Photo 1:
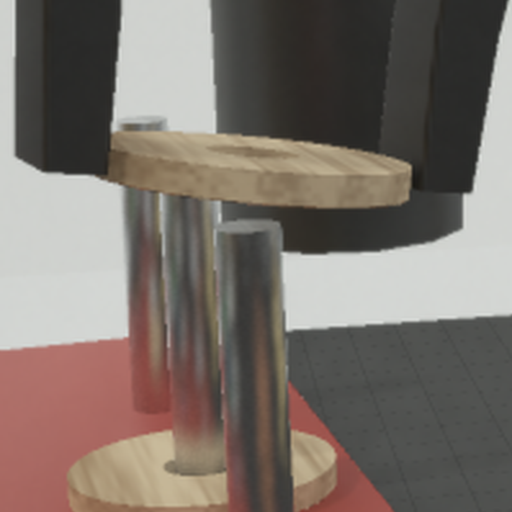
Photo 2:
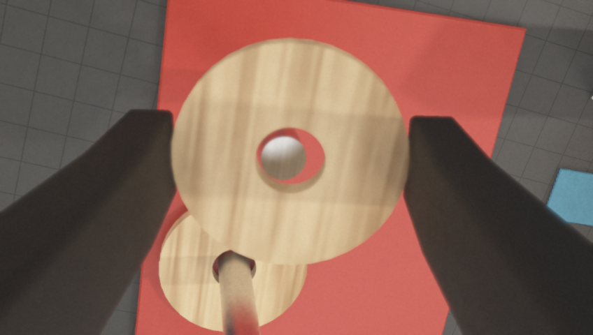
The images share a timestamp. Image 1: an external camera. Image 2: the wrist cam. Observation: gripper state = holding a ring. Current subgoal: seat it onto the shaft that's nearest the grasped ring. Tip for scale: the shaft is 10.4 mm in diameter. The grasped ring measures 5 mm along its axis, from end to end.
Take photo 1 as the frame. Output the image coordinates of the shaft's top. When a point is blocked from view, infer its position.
[247, 226]

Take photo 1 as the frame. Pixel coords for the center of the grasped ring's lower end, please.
[250, 184]

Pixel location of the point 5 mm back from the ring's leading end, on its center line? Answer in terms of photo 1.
[253, 152]

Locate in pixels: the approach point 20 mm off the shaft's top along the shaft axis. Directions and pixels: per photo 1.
[241, 100]

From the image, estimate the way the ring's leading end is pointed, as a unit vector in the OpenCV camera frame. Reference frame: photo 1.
[-0.11, 0.99, 0.09]

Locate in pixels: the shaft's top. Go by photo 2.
[283, 158]

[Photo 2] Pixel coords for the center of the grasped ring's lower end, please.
[290, 152]

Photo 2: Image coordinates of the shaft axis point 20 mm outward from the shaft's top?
[296, 193]

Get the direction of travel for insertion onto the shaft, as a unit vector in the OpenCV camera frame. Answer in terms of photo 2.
[-0.14, -0.36, 0.92]

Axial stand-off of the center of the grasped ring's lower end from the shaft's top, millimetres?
7 mm

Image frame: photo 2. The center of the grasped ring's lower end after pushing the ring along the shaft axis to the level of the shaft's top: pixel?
[286, 141]

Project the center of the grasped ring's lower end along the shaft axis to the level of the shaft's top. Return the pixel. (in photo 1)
[252, 230]

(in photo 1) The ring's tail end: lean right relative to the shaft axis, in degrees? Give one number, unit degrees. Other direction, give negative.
8

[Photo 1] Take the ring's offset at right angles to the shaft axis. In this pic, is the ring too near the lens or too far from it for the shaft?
Too near

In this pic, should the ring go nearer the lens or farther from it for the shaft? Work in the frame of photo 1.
Farther

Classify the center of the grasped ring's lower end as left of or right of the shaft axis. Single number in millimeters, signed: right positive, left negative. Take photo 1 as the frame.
1

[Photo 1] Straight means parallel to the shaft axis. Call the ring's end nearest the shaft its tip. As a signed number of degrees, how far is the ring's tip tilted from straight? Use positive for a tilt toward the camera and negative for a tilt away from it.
+3°

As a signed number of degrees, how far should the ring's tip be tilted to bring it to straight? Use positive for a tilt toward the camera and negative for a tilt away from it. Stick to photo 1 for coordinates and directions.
-3°
